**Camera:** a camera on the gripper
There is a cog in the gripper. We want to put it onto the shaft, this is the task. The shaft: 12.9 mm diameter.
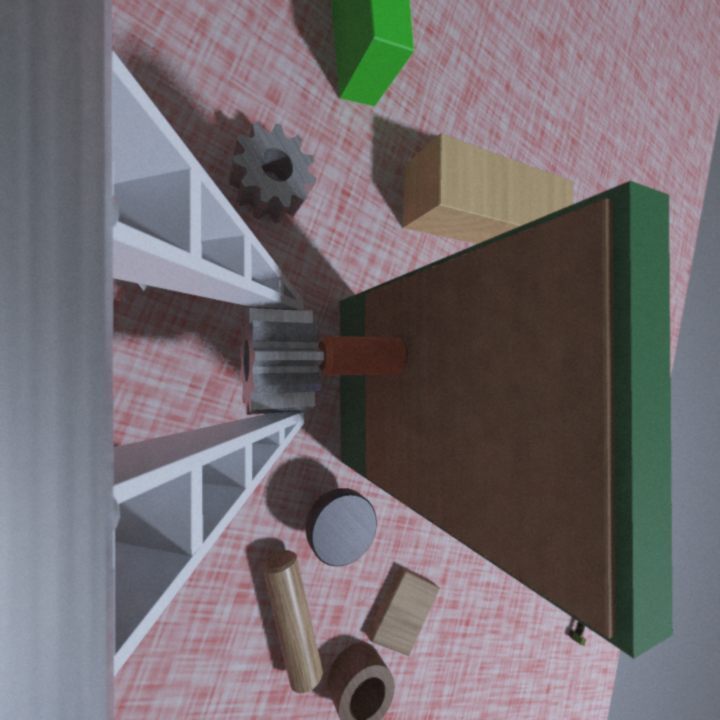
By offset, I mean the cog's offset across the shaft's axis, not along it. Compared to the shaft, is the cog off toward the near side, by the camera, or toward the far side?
Toward the far side, 13 mm.
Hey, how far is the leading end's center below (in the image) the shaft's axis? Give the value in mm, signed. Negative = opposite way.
2
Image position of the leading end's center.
(306,360)
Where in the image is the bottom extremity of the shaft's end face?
(321,370)
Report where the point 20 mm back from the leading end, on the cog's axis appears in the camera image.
(247,360)
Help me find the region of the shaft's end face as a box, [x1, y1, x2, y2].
[317, 341, 326, 370]
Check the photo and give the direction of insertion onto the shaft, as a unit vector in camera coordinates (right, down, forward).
[0.91, 0.00, 0.42]
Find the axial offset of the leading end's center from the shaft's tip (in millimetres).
1 mm
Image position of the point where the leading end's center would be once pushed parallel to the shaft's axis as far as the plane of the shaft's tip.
(309,360)
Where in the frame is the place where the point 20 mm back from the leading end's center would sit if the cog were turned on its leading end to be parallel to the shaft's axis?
(247,360)
